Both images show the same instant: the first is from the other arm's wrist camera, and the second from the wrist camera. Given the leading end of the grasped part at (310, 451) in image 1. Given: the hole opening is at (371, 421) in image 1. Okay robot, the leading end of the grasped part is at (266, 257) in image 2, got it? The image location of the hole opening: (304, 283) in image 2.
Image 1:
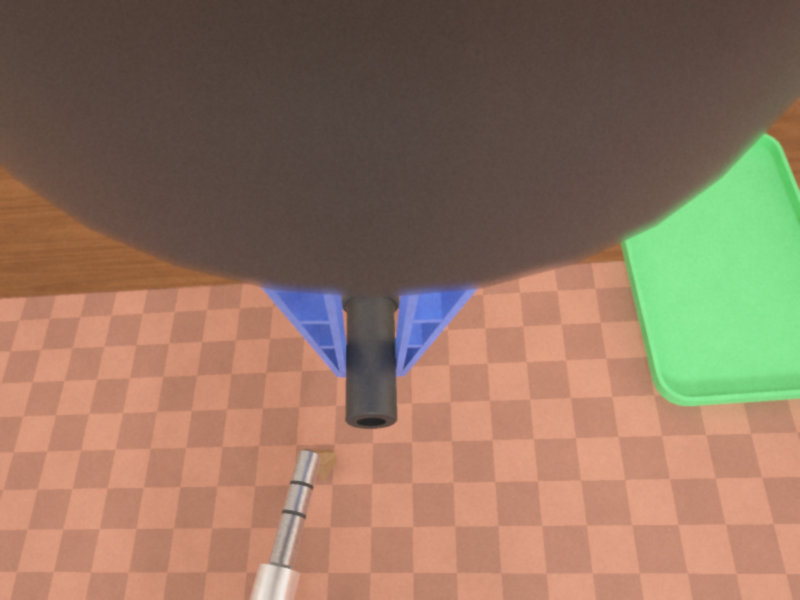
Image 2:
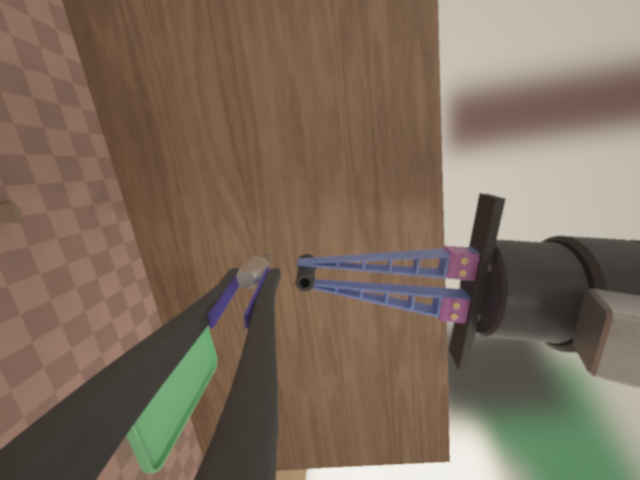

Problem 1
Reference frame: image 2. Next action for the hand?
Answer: Swing the grasped part's back end 12° to the far side, pivoting on its tip. Move the grasped part 27.5 mm right and 9.6 mm to the far side. Then slide it straight in.
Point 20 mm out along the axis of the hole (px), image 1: (372, 509)
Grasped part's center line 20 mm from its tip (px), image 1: (290, 527)
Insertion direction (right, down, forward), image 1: [-0.03, -0.88, 0.47]
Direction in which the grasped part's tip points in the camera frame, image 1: [0.18, -0.84, 0.51]
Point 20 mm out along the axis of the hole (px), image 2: (303, 298)
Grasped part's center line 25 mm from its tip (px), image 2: (260, 264)
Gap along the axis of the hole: 0.6 mm
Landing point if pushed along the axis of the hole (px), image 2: (266, 257)
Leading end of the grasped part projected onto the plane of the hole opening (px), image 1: (310, 449)
